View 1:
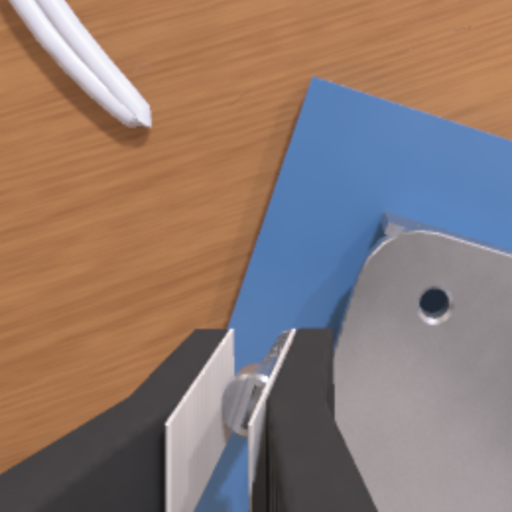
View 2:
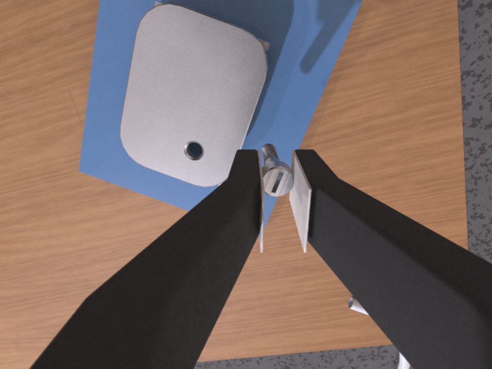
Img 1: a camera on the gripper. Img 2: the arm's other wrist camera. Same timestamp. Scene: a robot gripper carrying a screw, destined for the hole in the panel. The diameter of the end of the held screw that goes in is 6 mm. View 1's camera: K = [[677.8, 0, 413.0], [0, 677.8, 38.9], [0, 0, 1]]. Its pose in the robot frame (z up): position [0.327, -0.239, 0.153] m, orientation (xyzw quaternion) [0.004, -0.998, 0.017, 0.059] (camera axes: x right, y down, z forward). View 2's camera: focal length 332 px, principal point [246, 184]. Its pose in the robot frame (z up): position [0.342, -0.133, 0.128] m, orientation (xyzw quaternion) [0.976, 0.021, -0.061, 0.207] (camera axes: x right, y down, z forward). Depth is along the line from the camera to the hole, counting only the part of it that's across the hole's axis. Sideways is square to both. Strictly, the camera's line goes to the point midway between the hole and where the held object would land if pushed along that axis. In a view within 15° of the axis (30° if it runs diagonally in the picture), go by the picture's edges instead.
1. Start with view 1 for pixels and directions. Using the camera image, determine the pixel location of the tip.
[290, 342]

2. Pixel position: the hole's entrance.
[435, 304]

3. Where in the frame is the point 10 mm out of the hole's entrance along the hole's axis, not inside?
[441, 320]

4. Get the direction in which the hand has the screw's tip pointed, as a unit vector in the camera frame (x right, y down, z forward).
[0.04, 0.07, 1.00]

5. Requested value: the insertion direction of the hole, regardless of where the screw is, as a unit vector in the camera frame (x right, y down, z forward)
[-0.12, 0.03, 0.99]

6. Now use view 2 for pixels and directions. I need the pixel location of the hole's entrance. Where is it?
[193, 150]

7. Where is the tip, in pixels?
[268, 149]

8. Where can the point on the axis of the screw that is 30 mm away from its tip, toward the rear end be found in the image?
[277, 181]

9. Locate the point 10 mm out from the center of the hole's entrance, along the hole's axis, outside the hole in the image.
[187, 158]

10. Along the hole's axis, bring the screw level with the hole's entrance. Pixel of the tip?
[269, 144]

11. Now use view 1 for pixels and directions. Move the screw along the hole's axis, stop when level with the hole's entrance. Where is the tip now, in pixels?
[292, 330]

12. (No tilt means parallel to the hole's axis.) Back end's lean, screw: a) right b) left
b

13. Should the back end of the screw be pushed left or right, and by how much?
Right, 9°

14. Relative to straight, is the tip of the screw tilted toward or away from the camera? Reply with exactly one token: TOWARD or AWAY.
AWAY

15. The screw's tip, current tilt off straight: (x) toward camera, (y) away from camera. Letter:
y
